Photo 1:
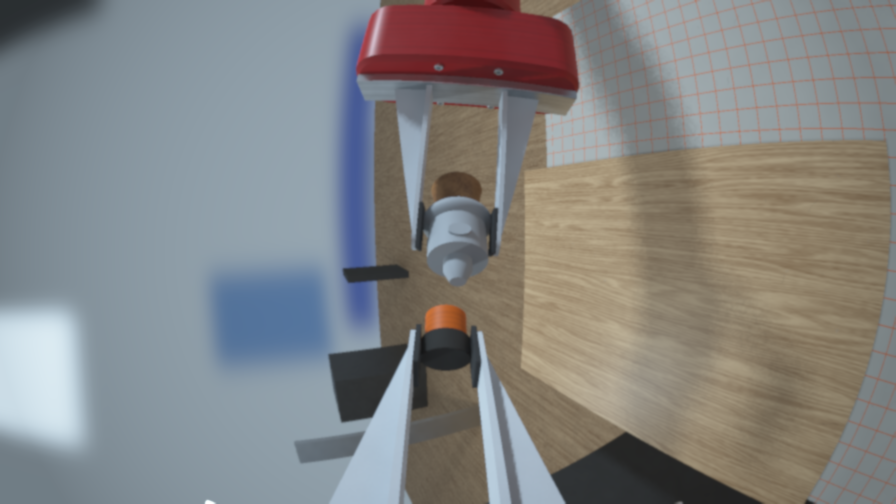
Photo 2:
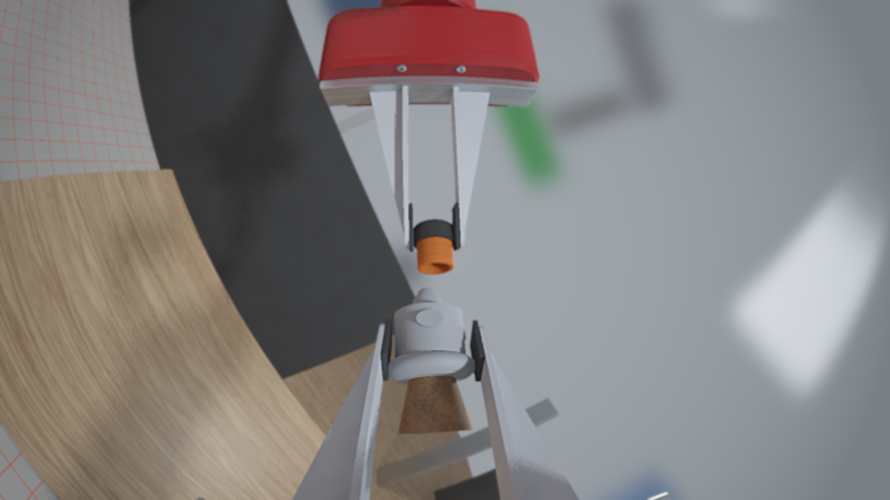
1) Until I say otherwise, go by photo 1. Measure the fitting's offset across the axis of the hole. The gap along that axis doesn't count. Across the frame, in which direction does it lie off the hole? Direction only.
right
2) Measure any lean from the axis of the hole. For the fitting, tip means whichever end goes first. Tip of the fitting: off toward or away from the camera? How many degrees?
Away, 7.8°
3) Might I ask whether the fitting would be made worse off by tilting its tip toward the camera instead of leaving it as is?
No
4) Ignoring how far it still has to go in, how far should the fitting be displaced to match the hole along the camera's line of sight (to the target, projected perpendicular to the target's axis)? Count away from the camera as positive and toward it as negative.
+8 mm
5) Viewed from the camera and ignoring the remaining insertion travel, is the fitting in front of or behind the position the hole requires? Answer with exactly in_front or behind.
in_front
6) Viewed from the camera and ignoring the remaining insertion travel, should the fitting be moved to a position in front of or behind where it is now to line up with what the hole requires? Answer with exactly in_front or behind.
behind
